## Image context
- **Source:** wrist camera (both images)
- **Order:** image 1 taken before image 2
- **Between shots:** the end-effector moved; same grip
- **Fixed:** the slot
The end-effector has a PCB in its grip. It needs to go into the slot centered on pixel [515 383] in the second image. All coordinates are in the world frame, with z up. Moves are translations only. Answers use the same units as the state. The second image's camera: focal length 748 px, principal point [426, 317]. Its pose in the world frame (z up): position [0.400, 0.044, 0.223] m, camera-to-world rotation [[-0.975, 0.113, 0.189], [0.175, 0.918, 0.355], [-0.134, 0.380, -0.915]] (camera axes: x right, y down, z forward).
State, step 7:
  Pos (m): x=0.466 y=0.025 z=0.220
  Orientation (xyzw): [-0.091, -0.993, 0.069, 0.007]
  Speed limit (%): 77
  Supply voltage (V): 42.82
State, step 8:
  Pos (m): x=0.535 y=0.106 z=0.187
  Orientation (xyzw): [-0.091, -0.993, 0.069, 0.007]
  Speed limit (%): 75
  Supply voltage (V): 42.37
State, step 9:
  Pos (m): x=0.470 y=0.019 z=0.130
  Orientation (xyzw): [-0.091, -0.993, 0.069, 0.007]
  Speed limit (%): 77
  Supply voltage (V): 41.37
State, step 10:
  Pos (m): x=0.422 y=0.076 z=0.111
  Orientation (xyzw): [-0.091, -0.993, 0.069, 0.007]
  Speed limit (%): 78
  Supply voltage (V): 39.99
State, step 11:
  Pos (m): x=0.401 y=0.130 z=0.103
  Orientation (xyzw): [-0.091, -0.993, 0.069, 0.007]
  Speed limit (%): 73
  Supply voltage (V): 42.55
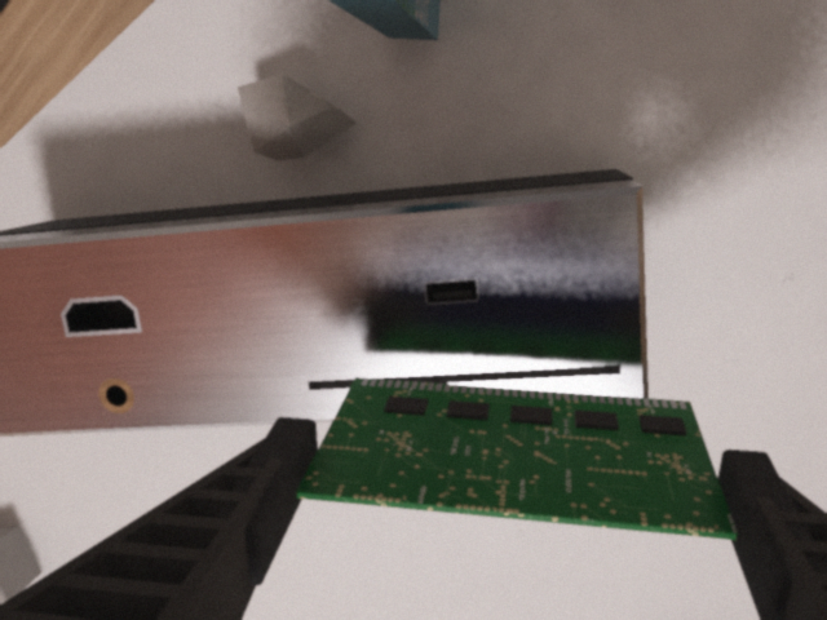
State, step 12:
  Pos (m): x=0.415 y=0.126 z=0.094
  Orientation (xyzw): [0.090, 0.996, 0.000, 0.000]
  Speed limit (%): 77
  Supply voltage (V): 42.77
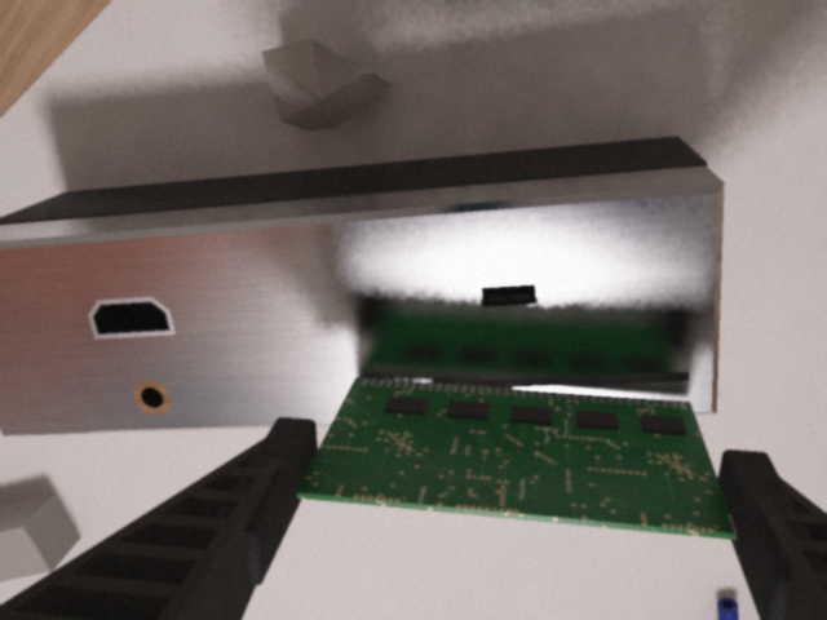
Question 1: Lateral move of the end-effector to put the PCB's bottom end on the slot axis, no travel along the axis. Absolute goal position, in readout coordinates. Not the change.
x=0.415 y=0.125 z=0.094
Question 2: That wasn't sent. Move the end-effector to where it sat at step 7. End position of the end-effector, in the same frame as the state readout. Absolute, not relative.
x=0.466 y=0.025 z=0.220
